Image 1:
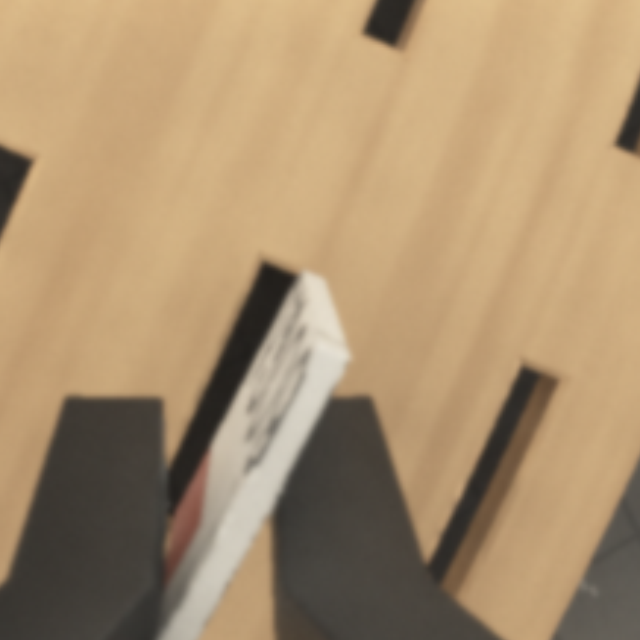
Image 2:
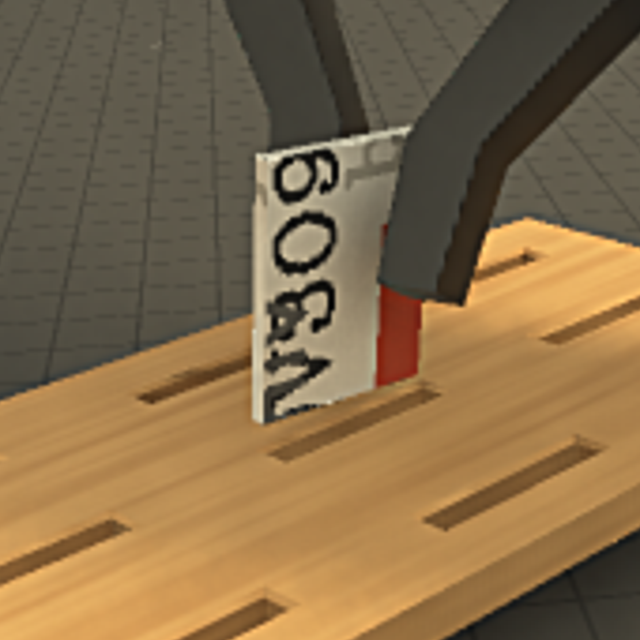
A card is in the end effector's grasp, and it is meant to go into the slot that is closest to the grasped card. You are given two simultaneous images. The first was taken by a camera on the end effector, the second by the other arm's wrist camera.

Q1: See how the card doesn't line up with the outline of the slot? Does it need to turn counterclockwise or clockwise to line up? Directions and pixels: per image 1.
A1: counterclockwise
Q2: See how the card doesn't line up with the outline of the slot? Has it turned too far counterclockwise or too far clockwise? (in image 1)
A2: clockwise
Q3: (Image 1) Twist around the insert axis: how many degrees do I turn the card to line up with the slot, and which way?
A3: 2°, counterclockwise
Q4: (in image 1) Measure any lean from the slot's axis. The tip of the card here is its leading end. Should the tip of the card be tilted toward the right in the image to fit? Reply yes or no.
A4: no
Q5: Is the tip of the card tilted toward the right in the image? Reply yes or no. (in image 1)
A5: yes
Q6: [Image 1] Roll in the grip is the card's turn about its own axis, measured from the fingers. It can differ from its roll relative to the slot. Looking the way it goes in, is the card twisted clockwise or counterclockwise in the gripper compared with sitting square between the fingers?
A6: It's twisted clockwise in the gripper.
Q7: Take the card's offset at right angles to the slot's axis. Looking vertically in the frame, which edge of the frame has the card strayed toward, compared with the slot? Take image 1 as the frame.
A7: The top edge
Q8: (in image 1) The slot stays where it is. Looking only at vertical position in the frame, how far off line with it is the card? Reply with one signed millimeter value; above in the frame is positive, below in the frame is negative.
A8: +1.3 mm
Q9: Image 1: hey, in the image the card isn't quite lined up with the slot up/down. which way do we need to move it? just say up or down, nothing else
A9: down
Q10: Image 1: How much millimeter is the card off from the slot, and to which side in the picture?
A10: 1.9 mm to the right
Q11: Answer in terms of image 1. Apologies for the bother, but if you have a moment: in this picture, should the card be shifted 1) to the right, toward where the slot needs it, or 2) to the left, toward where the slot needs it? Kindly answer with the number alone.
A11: 2
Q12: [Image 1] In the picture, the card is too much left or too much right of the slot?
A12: Too much right
